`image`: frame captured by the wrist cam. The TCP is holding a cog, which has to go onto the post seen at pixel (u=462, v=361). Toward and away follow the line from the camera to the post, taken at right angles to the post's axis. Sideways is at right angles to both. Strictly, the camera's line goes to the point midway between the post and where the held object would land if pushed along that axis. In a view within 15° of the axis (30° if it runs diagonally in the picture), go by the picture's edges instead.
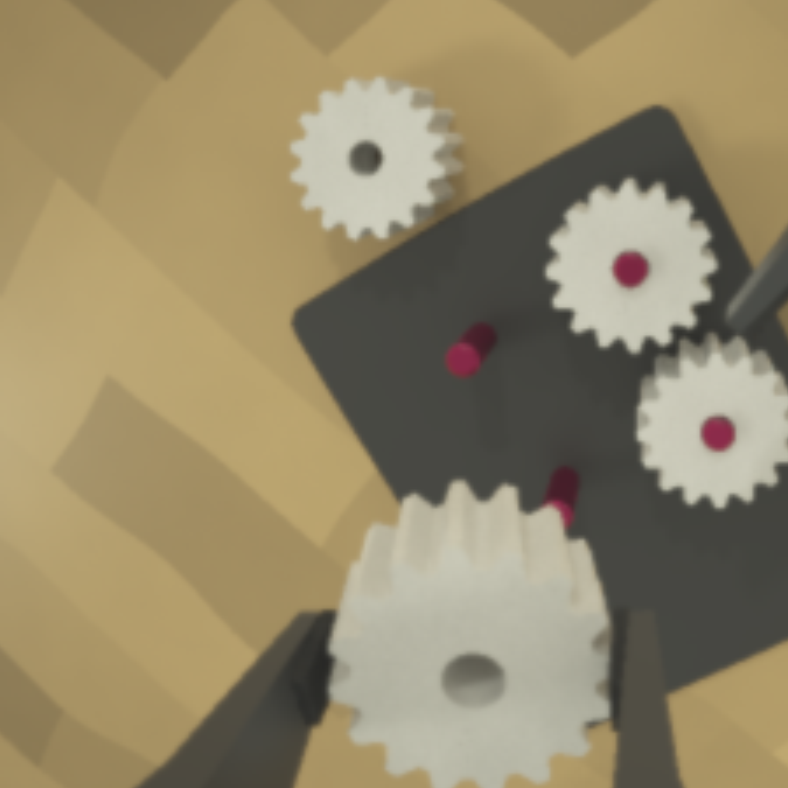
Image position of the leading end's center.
x=474, y=601
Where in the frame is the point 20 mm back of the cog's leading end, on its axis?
x=473, y=667
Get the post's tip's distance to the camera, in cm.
23.4 cm
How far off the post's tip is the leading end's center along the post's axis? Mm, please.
Hard to tell from this far: roughly 71 to 95 mm. A closer look would settle it.
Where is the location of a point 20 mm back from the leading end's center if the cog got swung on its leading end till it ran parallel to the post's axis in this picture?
x=450, y=667
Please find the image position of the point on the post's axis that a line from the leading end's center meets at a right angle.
x=352, y=502
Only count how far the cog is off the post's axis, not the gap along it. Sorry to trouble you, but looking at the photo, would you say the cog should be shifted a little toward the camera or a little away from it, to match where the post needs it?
toward
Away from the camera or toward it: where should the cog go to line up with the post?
Toward it
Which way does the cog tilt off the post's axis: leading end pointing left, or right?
left
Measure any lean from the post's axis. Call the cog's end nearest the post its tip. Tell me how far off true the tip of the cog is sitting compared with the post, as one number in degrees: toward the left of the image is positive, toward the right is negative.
8.1°
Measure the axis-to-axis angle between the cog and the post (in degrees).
9.5°
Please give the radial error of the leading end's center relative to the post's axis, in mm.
24 mm
